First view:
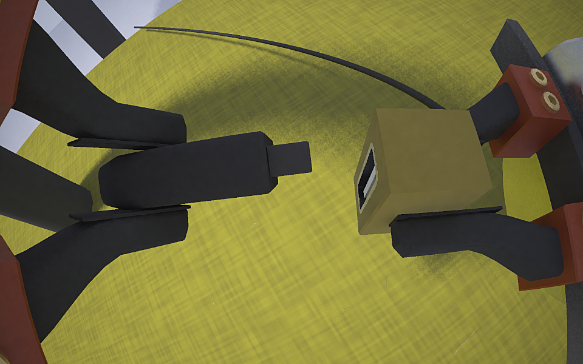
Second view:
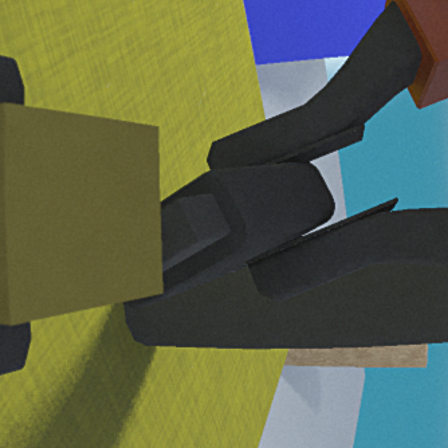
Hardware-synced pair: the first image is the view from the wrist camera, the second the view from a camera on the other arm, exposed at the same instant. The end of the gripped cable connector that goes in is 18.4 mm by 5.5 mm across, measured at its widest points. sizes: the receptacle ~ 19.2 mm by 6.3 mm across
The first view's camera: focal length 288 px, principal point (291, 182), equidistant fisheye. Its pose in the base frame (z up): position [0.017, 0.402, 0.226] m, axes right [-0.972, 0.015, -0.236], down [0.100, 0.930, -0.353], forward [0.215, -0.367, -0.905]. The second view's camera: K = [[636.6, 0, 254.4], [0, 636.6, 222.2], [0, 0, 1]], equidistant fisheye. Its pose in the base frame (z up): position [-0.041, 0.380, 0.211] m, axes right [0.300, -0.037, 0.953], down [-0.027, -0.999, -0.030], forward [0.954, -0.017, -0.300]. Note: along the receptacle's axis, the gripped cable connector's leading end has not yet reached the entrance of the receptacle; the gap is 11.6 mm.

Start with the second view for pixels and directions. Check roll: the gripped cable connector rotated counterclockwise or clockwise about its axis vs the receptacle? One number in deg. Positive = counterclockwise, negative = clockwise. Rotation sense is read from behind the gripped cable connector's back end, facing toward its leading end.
-26
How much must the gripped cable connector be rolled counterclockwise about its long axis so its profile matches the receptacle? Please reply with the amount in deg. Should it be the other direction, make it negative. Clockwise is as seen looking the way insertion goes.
+26
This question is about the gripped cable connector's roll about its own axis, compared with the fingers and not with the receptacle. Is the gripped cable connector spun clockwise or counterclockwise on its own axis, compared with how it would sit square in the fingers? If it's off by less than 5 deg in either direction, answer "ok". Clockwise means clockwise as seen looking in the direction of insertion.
ok
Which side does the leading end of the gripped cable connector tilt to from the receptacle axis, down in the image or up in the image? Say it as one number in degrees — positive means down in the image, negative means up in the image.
+5
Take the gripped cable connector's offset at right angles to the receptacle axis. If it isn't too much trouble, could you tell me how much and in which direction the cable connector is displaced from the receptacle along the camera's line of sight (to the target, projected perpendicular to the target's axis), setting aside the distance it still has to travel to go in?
2.1 mm toward the camera
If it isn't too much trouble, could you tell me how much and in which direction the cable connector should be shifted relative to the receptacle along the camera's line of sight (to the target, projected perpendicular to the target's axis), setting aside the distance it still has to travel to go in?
2.1 mm away from the camera
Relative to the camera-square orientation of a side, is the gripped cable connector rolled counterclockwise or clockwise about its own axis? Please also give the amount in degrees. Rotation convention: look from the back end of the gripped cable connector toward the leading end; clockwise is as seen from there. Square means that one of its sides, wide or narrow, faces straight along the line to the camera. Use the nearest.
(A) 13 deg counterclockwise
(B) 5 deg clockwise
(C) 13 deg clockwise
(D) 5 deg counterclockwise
C
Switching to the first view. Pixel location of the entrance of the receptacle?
(365, 182)
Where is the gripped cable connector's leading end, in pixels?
(308, 157)
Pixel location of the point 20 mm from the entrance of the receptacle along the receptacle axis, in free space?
(268, 186)
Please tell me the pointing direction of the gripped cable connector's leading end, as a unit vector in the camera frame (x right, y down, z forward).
[0.99, -0.12, -0.03]
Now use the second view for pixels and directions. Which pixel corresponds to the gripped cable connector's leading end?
(134, 253)
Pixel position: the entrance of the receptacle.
(50, 213)
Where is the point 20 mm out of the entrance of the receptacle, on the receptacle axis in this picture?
(158, 210)
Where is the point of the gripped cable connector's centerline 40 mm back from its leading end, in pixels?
(275, 215)
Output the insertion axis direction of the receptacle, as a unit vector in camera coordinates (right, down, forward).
[-0.45, 0.03, -0.89]
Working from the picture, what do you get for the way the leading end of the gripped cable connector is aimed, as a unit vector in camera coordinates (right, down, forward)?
[-0.45, 0.12, -0.89]
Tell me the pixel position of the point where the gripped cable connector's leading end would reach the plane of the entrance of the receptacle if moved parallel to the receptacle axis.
(67, 261)
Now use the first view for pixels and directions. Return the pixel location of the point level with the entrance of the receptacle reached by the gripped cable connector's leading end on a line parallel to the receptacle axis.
(364, 155)
